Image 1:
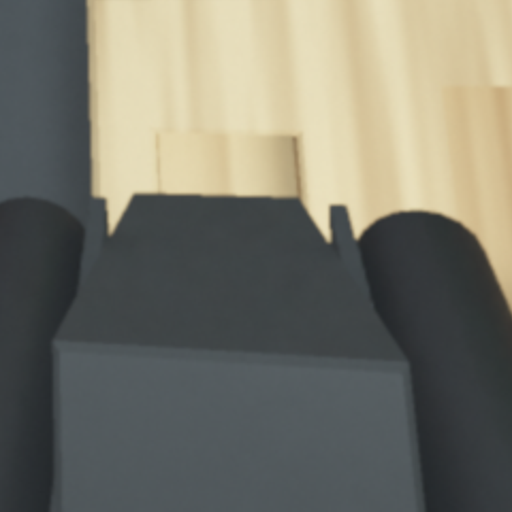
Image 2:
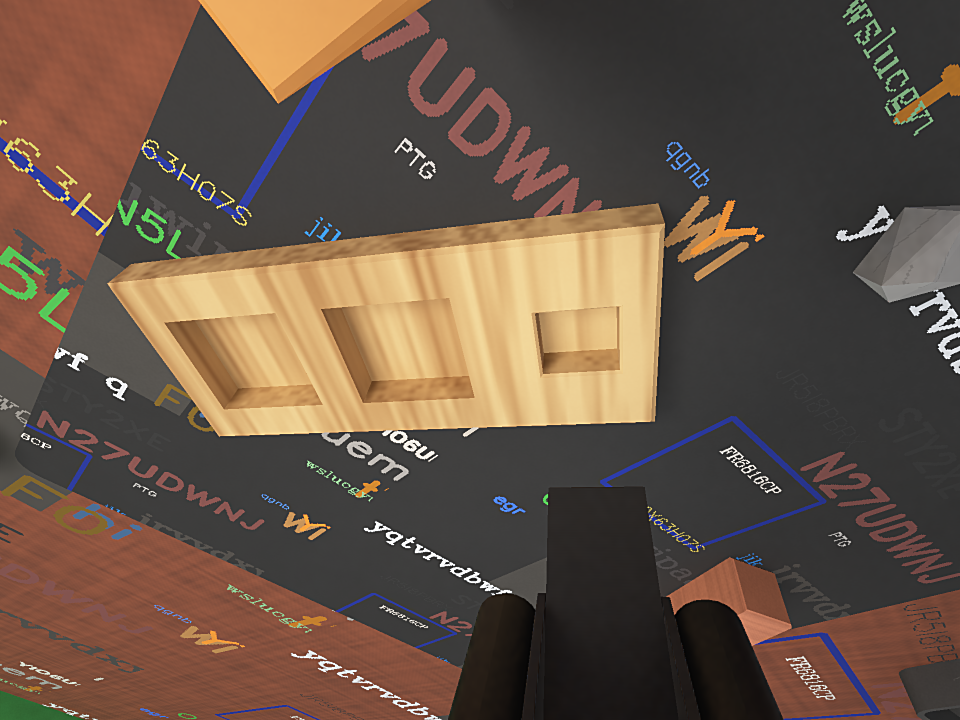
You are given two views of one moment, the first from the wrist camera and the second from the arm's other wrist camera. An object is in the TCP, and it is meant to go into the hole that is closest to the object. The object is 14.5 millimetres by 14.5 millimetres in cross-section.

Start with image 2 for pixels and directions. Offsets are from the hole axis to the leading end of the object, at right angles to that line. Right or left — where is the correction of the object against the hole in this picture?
Left
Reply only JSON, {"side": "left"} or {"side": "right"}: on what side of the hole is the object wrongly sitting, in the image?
{"side": "right"}
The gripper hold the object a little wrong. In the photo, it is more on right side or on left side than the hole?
Right side
